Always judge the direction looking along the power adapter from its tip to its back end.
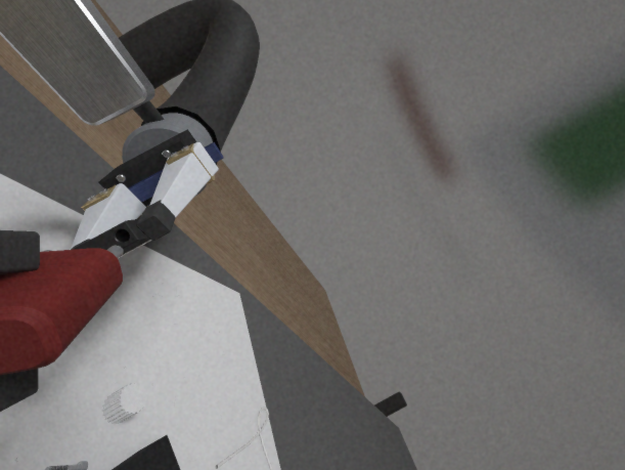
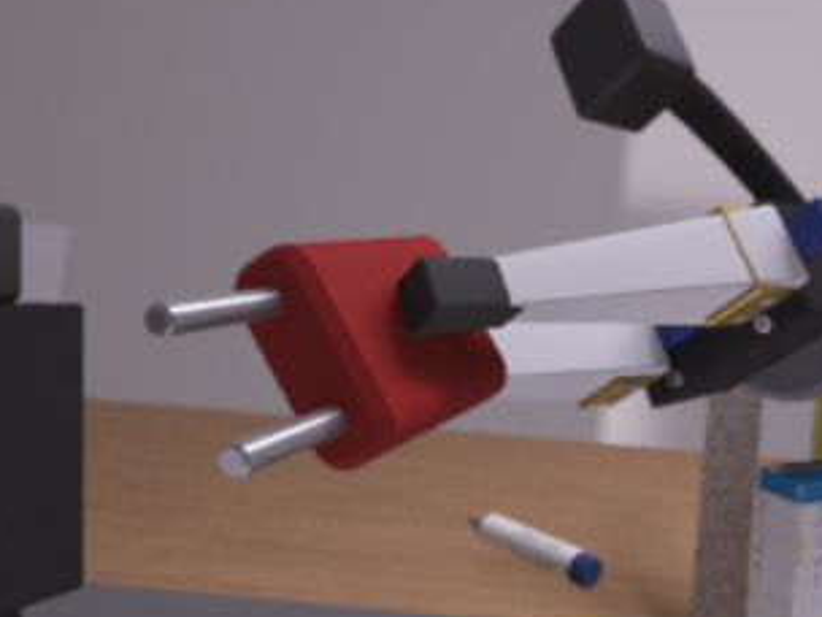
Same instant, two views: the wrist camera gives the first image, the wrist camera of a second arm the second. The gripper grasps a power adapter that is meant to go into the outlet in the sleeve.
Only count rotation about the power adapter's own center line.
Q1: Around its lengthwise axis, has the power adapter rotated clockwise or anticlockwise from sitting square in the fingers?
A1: clockwise
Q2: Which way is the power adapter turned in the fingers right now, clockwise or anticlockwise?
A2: clockwise
